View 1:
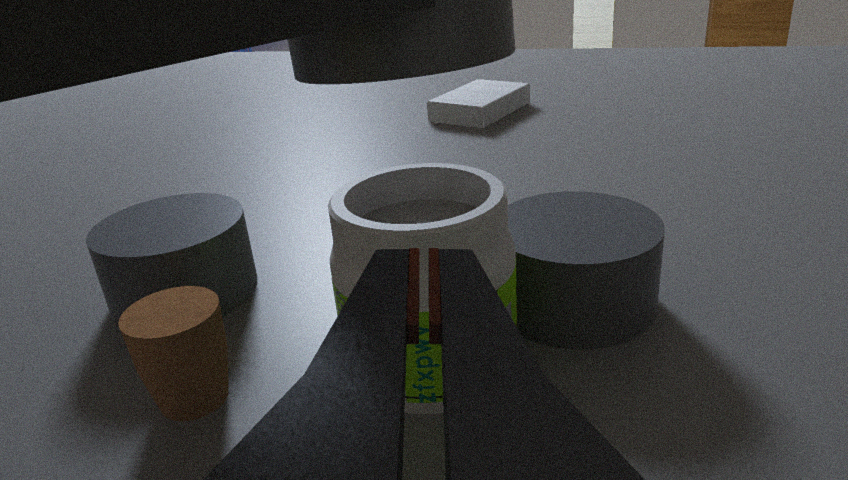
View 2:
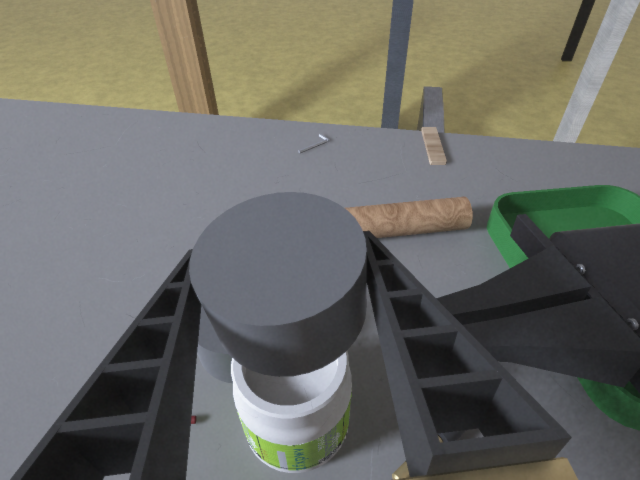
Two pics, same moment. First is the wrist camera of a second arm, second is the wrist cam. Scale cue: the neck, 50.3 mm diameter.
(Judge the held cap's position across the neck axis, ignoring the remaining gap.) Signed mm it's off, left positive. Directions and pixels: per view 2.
-3 mm

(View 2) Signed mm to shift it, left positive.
3 mm

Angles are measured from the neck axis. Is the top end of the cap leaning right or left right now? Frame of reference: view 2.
Left

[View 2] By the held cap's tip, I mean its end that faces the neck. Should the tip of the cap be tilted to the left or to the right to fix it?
The tip should be tilted to the left.

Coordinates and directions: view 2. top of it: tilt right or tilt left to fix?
right

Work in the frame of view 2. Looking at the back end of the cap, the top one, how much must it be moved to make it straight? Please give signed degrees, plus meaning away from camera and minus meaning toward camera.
+2.6°

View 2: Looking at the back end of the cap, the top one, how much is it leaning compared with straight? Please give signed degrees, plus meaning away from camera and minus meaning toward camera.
-2.6°
